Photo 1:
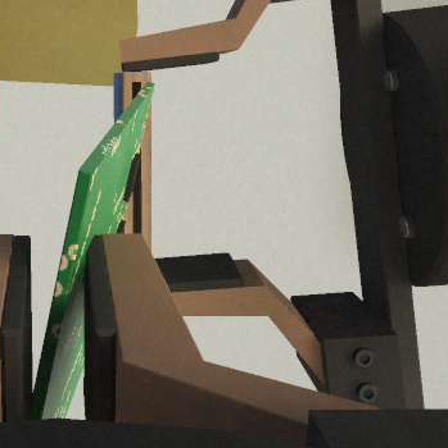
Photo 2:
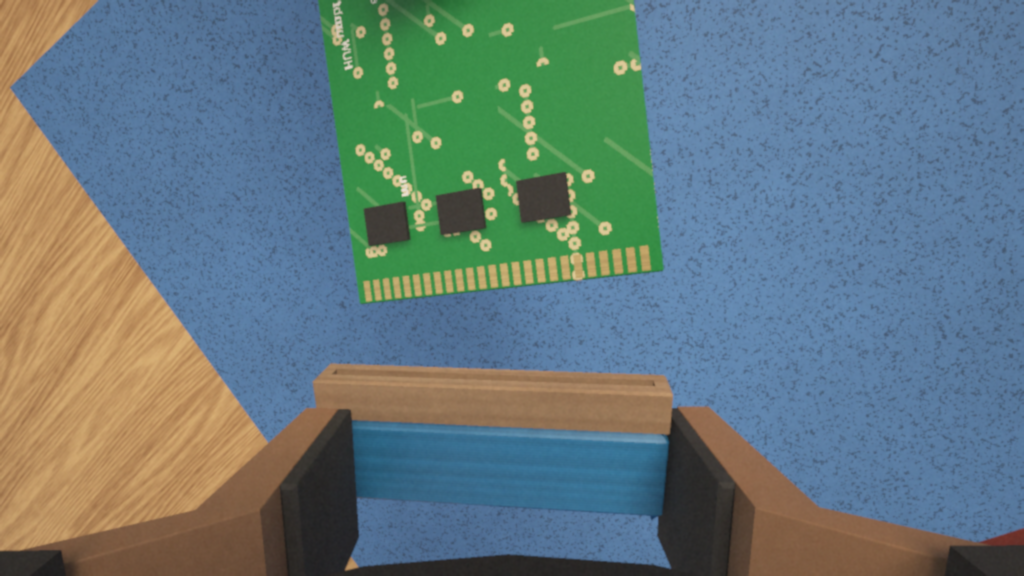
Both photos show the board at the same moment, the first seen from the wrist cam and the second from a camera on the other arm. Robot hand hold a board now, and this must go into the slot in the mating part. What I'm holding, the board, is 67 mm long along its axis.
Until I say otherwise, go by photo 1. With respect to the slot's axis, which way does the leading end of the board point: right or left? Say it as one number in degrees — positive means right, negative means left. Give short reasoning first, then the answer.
Leading end at [124, 201]
50 mm back along its center line: [73, 313]
If it were straight, that would be at [162, 268]
The difference has a component of 87.2 px left
At about 7.29 px/mm, that's 87.2 / 7.29 = 12.0 mm
Its tail end leans asin(12.0 / 50) = 14° that way, so its leading end points right
Answer: 14

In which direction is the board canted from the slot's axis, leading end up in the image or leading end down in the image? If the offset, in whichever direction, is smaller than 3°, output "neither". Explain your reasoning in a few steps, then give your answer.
Leading end at [124, 201]
50 mm back along its center line: [73, 313]
If it were straight, that would be at [162, 268]
The difference has a component of 50.1 px down in the image
At about 7.2 px/mm, that's 50.1 / 7.2 = 7.0 mm
Its tail end leans asin(7.0 / 50) = 8° that way, so its leading end points up in the image
Answer: Up

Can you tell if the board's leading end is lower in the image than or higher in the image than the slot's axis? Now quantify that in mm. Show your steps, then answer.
Leading end at [124, 201], slot at [137, 195]
Gap along the axis ≈ 13.7 mm
Pushed straight in, it lands at [118, 190]
Its miss has a component of 4.6 px up in the image
Scale that way ≈ 4.28 px/mm
Offset = 4.6 / 4.28 = 1.1 mm
Answer: Higher, 1.1 mm

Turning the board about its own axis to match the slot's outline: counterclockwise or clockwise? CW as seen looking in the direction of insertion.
Counterclockwise

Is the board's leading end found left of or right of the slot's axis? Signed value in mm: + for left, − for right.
4.3

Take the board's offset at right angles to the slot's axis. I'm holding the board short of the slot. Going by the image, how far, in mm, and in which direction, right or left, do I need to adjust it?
4.3 mm, right

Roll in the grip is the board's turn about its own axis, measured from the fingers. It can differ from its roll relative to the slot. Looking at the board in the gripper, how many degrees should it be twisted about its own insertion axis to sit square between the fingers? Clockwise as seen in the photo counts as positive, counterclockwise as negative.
-11°

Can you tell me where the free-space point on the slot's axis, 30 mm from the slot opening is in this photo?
[156, 223]

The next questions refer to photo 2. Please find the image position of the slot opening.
[489, 377]

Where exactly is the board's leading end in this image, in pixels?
[497, 289]

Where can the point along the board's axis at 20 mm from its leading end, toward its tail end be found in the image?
[482, 166]

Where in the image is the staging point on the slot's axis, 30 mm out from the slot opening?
[484, 191]

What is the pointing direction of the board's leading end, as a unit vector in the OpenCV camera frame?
[0.12, 0.99, 0.04]

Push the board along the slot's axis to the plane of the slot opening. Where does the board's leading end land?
[499, 365]

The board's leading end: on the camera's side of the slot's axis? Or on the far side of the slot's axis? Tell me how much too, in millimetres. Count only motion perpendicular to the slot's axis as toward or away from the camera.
Far side, 4.1 mm

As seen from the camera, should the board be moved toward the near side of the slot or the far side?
near
